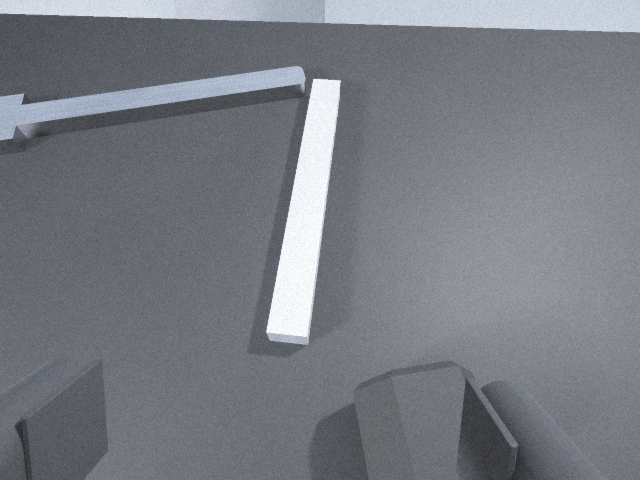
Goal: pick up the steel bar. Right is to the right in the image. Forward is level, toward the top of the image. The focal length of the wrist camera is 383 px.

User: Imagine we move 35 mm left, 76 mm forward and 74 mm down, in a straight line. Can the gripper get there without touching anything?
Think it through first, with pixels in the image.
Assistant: Path of the gripper's tip: [280, 414] to [232, 263]
Height above the table: 102 mm to 28 mm
Nothing is in the way.
Answer: Yes

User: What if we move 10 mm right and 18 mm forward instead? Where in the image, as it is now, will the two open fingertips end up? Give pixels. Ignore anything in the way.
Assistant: [165, 327] and [486, 342]
